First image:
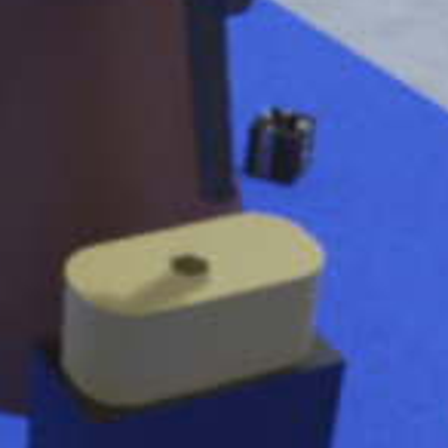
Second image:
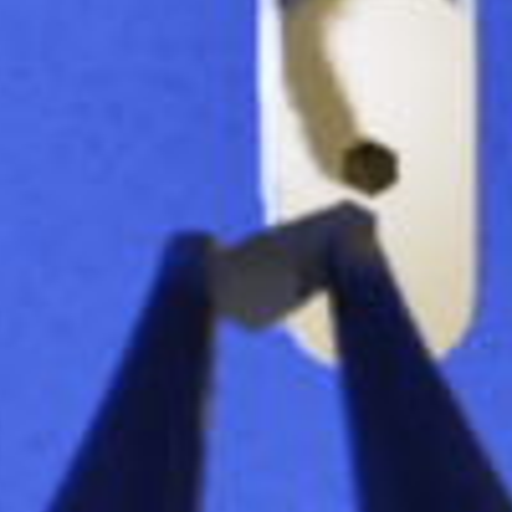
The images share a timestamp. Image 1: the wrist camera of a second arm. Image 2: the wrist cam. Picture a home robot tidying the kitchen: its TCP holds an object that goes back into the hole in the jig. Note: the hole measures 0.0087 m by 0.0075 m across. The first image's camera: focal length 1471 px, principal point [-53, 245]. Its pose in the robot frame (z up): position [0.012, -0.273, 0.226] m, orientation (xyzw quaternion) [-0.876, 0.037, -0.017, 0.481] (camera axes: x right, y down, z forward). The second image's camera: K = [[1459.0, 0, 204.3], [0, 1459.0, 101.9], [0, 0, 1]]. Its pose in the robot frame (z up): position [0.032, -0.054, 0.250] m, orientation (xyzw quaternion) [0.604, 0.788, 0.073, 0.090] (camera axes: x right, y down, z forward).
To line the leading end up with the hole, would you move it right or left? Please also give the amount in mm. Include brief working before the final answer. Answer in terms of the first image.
Leading end at [217, 190], hole at [189, 265]
Gap along the axis ≈ 18.9 mm
Pushed straight in, it lands at [208, 271]
Its miss has a component of 20.1 px right
Scale that way ≈ 5.04 px/mm
Offset = 20.1 / 5.04 = 4.0 mm
Final answer: Left, 4.0 mm
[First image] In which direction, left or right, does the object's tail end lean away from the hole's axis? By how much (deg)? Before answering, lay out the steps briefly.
Leading end at [217, 190]
30 mm back along its center line: [209, 72]
If it were straight, that would be at [232, 48]
The difference has a component of 20.8 px left
At about 5.61 px/mm, that's 20.8 / 5.61 = 3.7 mm
Its tail end leans asin(3.7 / 30) = 7° that way, so its leading end points right
Final answer: Left, 7°
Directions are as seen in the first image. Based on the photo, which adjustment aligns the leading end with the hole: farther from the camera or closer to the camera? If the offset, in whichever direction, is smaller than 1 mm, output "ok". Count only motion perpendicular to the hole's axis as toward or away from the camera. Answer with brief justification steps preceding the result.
The first image: leading end at [217, 190], hole at [189, 265]
The second image: leading end at [349, 230], hole at [371, 168]
Let g be the gap along the axis, d the offset away from the first image's camera, and s the offset to the right in the first image
s ≈ 4.0 mm
In the first image it looks 14.9 mm out along the axis: 0.84 g + 0.54 d = 14.9
In the second image it looks -4.0 mm across the axis (right is positive): 0.72 d - 0.69 s = -4.0
Solving: g = 18.8 mm, d = -1.7 mm
Final answer: Farther
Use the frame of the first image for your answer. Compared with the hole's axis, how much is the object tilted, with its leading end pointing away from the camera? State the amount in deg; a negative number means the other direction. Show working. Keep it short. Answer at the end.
If it were straight, the object would be seen about 60° from end-on
It's seen about 45° from end-on
Its tail end leans 60 - 45 = 15° closer to the camera, so its leading end points farther from the camera
Final answer: 15
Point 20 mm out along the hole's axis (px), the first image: [197, 179]
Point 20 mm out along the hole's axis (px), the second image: [380, 214]
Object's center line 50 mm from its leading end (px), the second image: [281, 268]
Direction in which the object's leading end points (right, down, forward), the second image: [0.22, 0.02, 0.98]
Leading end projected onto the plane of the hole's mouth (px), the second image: [343, 186]
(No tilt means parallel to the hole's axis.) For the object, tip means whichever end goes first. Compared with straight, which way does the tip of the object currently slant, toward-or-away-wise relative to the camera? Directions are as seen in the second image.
Away from the camera
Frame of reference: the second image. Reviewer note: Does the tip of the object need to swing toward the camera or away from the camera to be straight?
The tip needs to swing 16° toward the camera.
